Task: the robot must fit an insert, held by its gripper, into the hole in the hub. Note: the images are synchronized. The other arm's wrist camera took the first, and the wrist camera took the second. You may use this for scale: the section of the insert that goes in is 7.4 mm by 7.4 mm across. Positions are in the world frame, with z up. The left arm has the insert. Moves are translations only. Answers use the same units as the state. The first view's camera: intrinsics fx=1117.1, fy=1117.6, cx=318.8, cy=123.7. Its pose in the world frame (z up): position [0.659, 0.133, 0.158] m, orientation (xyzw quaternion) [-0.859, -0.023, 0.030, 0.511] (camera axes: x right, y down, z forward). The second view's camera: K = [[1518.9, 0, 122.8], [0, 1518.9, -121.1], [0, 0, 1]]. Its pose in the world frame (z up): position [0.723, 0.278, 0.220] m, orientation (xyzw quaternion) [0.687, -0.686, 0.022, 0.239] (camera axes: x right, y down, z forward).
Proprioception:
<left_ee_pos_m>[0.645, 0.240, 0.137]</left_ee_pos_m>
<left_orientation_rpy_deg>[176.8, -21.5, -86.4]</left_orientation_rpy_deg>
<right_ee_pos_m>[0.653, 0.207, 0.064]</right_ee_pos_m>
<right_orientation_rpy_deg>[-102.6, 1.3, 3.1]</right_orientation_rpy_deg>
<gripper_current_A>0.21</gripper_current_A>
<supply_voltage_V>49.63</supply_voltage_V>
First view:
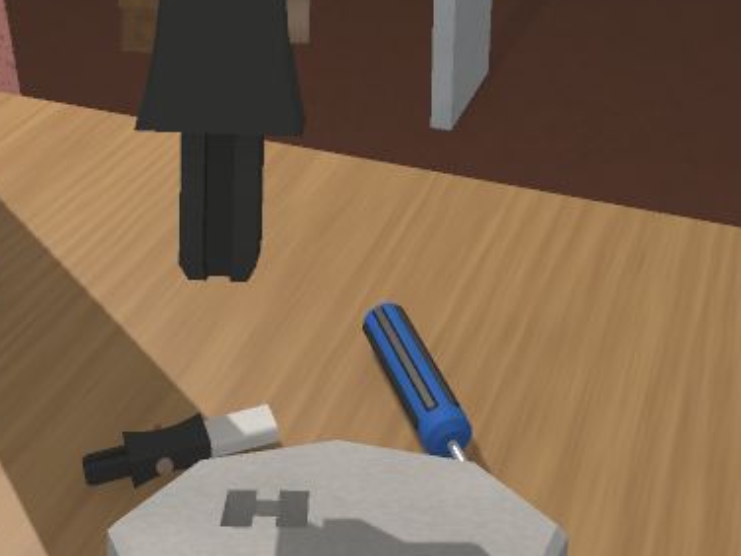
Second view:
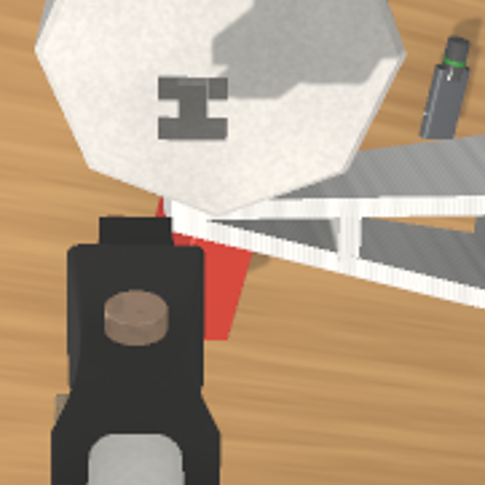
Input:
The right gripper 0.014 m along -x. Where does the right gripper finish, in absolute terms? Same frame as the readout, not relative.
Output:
[0.639, 0.207, 0.064]
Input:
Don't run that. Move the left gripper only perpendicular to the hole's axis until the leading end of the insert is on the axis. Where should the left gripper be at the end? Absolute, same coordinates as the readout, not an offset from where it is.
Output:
[0.650, 0.235, 0.139]
